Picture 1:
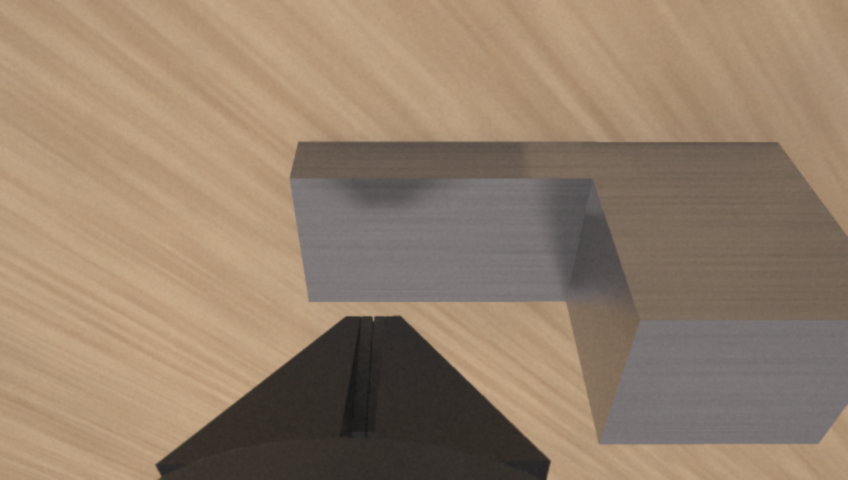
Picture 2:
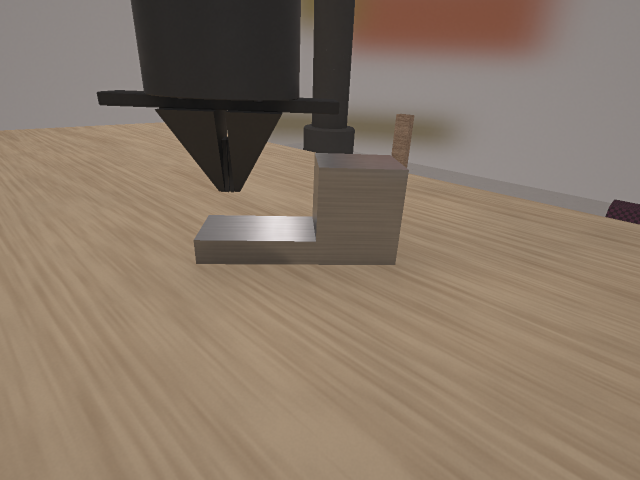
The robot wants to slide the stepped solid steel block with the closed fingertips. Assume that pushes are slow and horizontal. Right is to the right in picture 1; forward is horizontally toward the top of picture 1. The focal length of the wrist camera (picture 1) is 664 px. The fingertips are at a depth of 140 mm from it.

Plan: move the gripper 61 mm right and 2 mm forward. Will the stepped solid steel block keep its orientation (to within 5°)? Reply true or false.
true

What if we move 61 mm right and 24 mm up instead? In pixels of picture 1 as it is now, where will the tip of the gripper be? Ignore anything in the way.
[700, 427]

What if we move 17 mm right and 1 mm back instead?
[453, 332]

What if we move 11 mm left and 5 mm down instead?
[325, 309]

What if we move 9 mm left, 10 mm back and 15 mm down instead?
[341, 306]
